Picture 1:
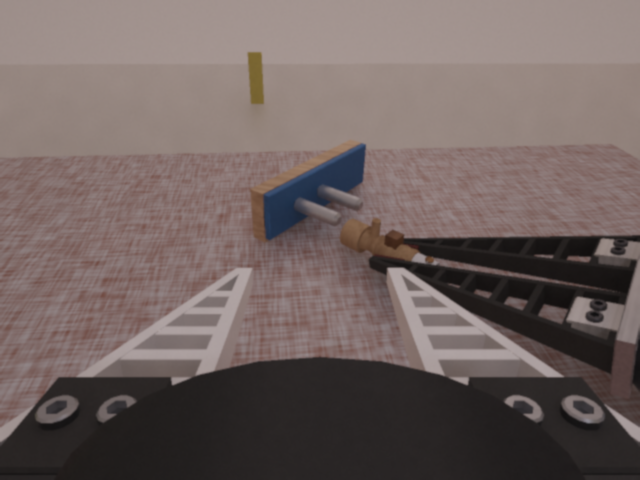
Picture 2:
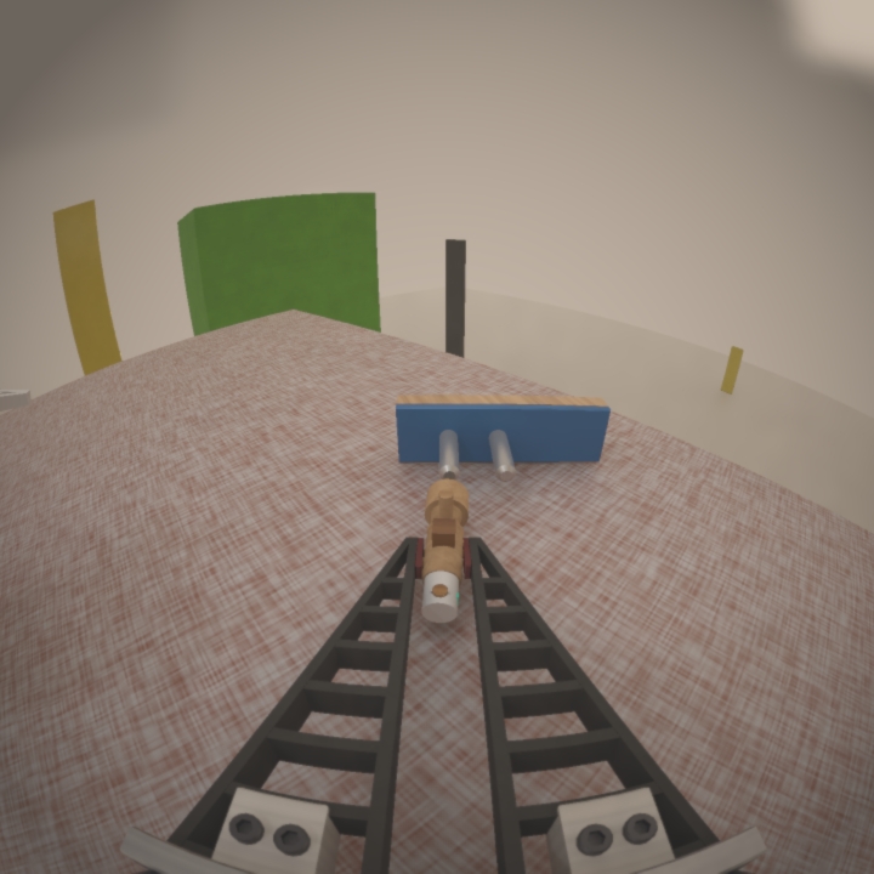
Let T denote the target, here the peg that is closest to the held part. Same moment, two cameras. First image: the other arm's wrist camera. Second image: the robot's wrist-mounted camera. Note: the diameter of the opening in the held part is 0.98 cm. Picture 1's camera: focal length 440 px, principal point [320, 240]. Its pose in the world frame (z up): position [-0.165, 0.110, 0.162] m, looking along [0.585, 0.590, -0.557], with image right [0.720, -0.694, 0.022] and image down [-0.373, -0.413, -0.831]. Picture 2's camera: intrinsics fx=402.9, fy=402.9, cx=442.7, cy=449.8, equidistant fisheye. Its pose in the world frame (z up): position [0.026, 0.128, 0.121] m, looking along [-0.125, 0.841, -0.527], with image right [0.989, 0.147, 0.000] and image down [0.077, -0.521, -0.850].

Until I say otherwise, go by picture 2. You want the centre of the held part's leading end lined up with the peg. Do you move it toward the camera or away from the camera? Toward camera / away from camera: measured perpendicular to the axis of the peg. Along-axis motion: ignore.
toward
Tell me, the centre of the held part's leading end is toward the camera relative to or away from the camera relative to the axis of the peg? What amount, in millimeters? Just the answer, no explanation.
5 mm away
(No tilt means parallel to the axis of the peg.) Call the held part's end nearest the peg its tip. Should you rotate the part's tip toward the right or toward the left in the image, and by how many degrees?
Toward the left, 3°
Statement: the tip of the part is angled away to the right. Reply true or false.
true
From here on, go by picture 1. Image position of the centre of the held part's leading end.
[348, 231]
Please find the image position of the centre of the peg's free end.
[339, 220]
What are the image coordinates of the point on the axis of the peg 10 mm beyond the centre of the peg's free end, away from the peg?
[352, 226]
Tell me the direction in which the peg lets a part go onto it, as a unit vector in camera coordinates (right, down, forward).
[-0.79, -0.35, 0.50]
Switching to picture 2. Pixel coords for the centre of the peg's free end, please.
[449, 476]
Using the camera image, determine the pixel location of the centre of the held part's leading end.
[447, 495]
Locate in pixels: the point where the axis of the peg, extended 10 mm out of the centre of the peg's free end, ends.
[449, 490]
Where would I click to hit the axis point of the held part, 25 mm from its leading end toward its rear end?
[445, 536]
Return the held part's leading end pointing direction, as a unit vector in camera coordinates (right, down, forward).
[0.05, -0.53, 0.85]
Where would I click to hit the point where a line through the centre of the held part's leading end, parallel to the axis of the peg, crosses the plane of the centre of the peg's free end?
[447, 484]
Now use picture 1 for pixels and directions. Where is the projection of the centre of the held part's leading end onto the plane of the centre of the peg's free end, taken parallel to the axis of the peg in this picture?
[338, 227]
